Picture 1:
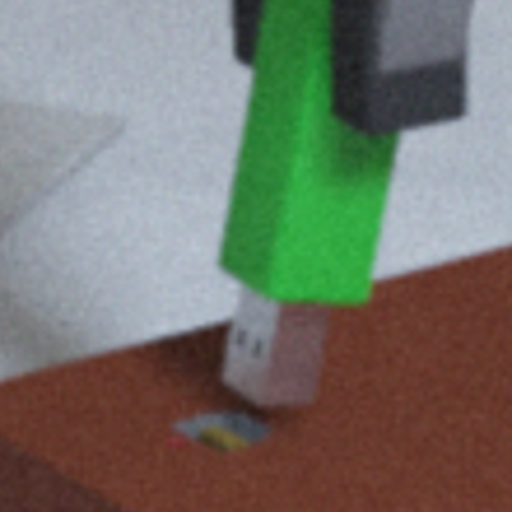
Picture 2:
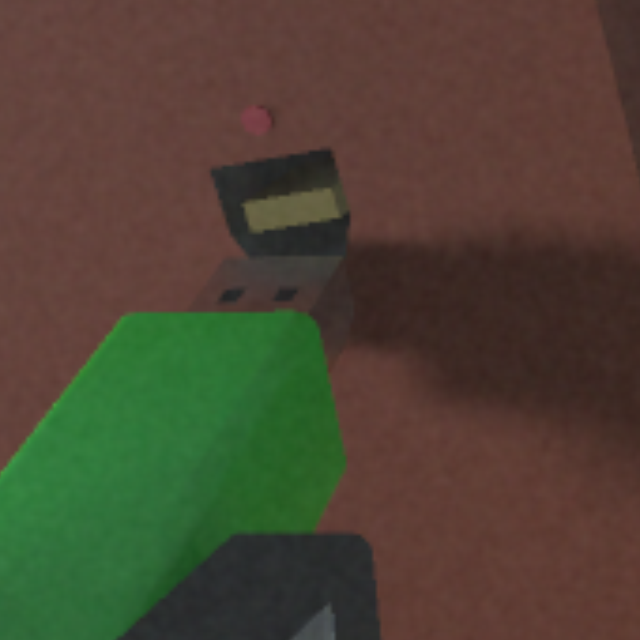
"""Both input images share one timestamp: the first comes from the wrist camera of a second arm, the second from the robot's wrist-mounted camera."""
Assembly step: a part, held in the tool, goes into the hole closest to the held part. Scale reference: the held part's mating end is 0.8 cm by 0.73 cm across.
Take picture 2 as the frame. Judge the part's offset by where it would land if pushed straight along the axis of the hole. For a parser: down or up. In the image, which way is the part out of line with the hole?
down
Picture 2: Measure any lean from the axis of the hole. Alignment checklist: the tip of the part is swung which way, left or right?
left
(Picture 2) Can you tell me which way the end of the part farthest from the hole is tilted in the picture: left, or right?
Right
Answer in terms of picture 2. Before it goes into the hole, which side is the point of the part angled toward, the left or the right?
It's angled toward the left.
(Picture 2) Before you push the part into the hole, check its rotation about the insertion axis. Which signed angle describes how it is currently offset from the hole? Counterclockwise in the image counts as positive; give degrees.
-10°
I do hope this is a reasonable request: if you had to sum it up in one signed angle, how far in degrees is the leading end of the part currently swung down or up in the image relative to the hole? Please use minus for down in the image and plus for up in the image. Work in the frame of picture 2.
+11°
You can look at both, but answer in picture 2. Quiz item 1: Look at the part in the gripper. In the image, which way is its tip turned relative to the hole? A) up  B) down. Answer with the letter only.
A
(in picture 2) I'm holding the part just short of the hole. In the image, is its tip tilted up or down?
Up
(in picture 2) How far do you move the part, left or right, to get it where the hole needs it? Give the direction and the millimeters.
0.8 mm left
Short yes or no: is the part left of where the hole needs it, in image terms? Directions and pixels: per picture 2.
No
